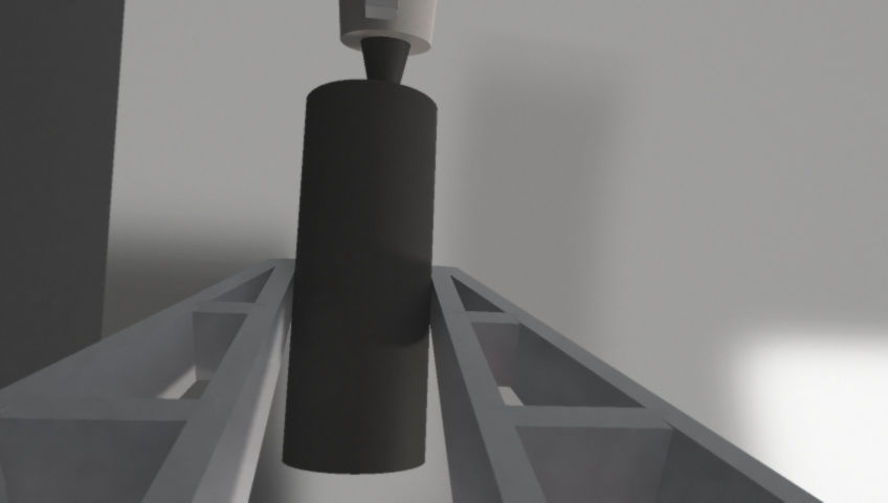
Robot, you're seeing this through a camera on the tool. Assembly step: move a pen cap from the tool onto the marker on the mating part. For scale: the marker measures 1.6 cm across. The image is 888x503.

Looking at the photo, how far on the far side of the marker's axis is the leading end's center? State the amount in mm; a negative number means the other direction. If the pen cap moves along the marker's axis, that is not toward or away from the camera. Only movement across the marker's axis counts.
0.5
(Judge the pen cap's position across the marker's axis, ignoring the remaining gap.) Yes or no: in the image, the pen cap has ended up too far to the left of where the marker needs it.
Yes
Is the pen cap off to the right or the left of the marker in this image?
The left
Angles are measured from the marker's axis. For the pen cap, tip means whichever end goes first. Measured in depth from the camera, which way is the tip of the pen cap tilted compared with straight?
Away from the camera
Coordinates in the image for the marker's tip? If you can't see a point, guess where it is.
(383, 88)
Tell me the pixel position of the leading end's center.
(372, 105)
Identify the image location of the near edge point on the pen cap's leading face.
(373, 78)
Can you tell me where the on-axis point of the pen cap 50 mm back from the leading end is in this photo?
(356, 427)
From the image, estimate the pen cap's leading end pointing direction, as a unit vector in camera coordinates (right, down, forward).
[0.03, -0.99, 0.14]
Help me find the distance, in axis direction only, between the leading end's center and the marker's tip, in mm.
2.7 mm
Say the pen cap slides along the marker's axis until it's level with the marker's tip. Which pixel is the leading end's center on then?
(373, 88)
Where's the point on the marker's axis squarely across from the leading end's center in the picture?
(382, 105)
